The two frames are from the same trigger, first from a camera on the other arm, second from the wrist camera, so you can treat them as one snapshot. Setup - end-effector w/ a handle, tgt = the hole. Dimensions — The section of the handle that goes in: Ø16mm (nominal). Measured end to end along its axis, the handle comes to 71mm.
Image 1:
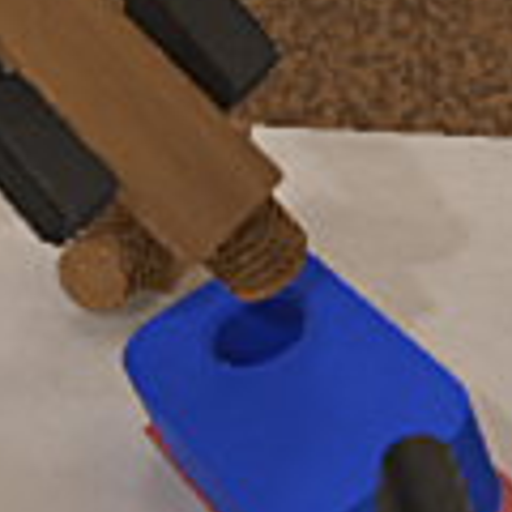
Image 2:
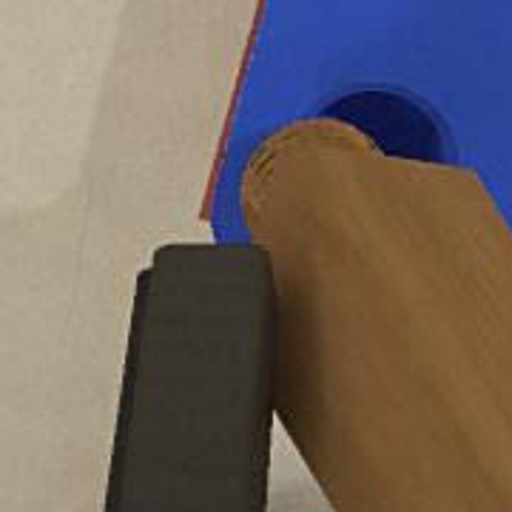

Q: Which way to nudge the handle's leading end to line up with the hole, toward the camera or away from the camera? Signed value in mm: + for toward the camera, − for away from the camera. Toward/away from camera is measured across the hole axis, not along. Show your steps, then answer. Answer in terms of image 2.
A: Image 2: tip at (312, 186), hole at (371, 166)
Image 1: tip at (268, 263), hole at (256, 325)
Let g be the gap along the axis, d the offset away from image 2's camera, and s the offset to the right in image 2
s ≈ -6.4 mm
In image 2 it looks 1.6 mm out along the axis: 0.32 g + 0.95 d + 0.06 s = 1.6
In image 1 it looks 8.3 mm out along the axis: 0.79 g + 0.54 d - 0.3 s = 8.3
Solving: g = 8.6 mm, d = -0.8 mm
So: -0.8
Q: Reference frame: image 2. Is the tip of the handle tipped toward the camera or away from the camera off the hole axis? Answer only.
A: toward
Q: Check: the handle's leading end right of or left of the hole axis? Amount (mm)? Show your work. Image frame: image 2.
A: Tip at (312, 186), hole at (371, 166)
Gap along the axis ≈ 8.7 mm
Pushed straight in, it lands at (313, 159)
Its miss has a component of 58.2 px left
Scale that way ≈ 9.04 px/mm
Offset = 58.2 / 9.04 = 6.4 mm
So: left, 6.4 mm
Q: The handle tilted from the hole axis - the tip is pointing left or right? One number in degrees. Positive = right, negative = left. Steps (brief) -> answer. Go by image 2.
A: Tip at (312, 186)
50 mm back along its center line: (470, 442)
If it were straight, that would be at (299, 421)
The difference has a component of 171.7 px right
At about 13.78 px/mm, that's 171.7 / 13.78 = 12.5 mm
Its tail end leans asin(12.5 / 50) = 14° that way, so its tip points left
So: -14
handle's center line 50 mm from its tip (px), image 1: (86, 62)
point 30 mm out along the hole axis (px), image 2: (379, 272)
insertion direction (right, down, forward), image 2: [-0.06, -0.15, 0.99]
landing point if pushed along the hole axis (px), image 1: (285, 302)
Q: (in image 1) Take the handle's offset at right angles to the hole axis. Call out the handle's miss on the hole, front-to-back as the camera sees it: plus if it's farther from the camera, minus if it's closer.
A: +2.5 mm
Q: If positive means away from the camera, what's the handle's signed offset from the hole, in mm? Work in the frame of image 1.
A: +2.5 mm
